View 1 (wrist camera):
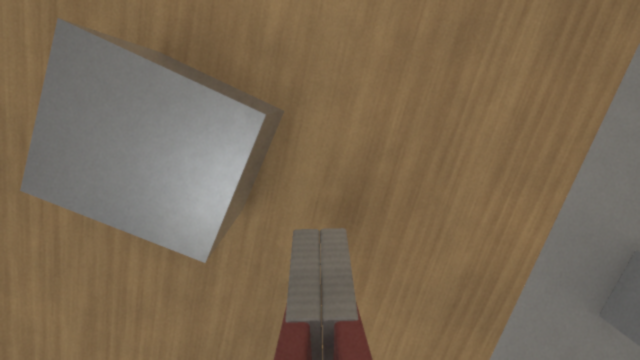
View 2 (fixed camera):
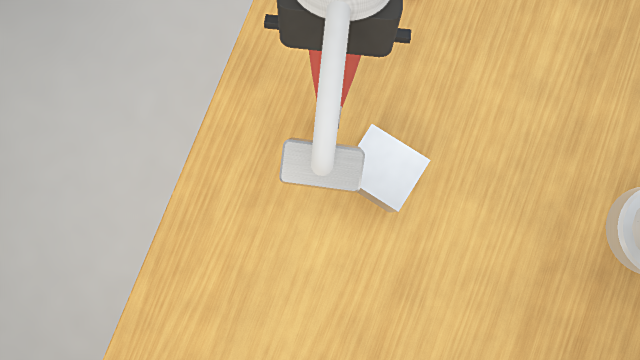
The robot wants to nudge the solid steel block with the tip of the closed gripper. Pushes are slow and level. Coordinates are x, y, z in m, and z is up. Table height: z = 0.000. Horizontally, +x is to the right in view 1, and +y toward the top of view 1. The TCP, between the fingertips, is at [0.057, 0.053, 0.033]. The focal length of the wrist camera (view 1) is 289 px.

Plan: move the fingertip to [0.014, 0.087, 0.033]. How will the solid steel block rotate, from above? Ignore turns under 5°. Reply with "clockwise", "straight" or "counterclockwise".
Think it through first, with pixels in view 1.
The push goes from [320, 252] to [207, 172].
In view 1, it goes mostly left.
The center of mass is at [178, 142]. Projected to the push's height, it's at [169, 145].
The push's line passes through the center of mass.
Pushing left, through the center of mass, slides it with almost no turn.
Answer: straight
